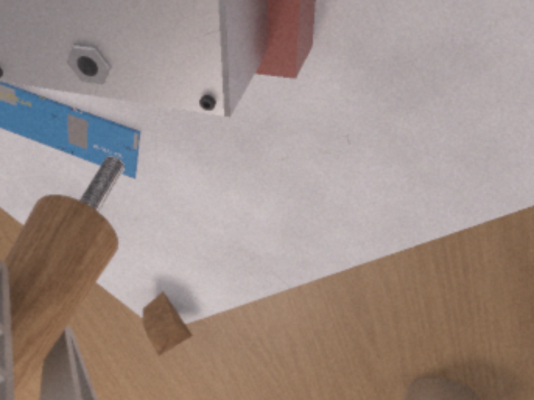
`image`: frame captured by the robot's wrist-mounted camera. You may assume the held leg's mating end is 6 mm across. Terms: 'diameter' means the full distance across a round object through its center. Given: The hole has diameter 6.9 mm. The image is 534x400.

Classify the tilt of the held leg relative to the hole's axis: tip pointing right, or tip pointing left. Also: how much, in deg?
Left, 1°

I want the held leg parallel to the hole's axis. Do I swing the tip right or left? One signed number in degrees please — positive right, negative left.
1

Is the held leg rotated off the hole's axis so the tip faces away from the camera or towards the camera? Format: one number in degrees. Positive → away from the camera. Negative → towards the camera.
2

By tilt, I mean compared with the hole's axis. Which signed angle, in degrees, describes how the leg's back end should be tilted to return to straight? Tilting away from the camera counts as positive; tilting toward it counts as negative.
+2°

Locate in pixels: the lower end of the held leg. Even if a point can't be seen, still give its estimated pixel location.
(114, 163)

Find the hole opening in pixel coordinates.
(87, 66)

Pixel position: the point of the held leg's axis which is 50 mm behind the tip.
(25, 310)

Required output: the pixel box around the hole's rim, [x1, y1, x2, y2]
[76, 56, 98, 76]

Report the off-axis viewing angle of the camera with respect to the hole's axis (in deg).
48°

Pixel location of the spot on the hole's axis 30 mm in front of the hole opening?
(36, 137)

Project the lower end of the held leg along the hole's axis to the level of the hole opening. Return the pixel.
(157, 95)

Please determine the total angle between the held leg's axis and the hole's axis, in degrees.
2°

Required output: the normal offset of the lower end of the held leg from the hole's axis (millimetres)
22.1 mm
